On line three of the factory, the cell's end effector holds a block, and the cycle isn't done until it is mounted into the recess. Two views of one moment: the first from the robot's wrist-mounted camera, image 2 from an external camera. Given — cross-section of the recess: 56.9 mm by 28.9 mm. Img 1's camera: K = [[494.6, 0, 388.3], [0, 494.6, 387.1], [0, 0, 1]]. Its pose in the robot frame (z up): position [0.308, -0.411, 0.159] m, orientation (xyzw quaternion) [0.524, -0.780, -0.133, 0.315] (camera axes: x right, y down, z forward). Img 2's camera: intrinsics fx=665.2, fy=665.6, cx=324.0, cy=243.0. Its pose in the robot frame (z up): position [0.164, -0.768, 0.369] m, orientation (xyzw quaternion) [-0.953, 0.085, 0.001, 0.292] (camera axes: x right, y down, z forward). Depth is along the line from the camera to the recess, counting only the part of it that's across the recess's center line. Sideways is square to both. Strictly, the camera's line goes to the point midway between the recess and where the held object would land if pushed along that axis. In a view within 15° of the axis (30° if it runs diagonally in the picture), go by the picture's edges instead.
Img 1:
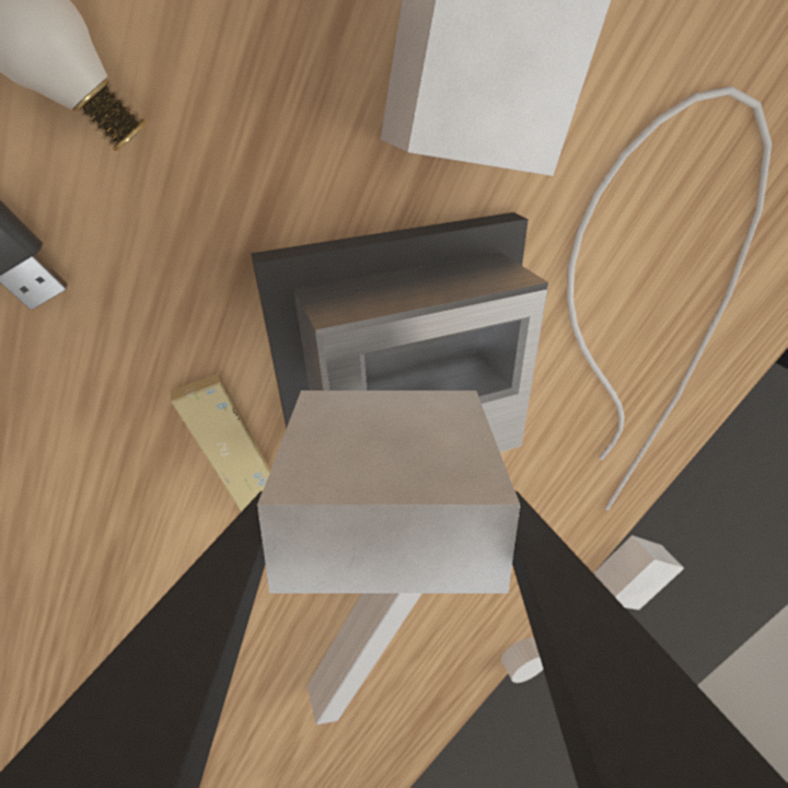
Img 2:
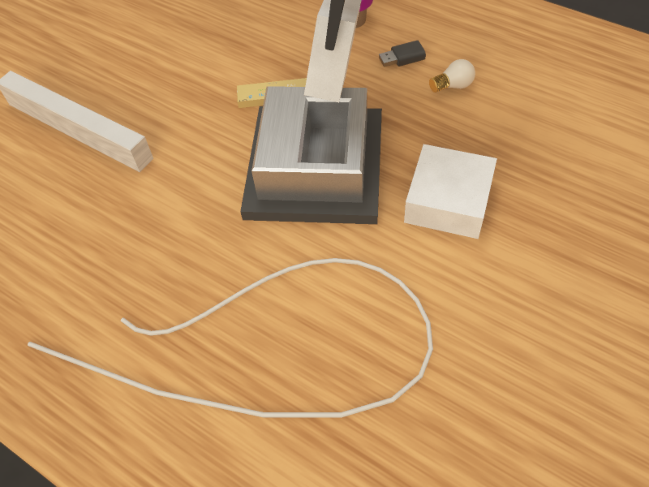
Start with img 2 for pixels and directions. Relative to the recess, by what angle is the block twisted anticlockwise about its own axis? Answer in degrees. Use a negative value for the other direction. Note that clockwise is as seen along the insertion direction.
-4
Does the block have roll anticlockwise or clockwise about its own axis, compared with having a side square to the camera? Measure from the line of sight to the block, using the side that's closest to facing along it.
Clockwise
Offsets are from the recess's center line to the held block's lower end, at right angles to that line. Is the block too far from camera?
Yes
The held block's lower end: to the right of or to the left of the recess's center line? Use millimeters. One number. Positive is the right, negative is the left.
2.6
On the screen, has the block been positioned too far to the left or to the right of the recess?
It has been positioned too far to the right.
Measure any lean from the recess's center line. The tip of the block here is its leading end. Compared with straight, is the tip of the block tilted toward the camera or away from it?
The tip is tilted 19° toward the camera.
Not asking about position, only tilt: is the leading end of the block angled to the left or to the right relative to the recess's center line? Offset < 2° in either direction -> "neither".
Left
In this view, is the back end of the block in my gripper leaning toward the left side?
No
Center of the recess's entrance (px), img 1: (447, 376)
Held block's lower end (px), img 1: (388, 426)
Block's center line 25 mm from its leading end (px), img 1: (388, 473)
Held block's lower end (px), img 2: (326, 83)
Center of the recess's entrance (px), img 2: (325, 129)
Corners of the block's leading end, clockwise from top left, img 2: (314, 66), (346, 73), (338, 102), (303, 95)
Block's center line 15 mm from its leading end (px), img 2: (330, 63)
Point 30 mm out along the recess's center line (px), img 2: (323, 97)
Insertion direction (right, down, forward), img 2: [0.05, 0.56, 0.83]
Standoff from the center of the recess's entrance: 16.0 mm
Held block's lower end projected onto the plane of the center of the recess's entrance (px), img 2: (327, 100)
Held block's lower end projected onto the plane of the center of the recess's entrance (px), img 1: (371, 397)
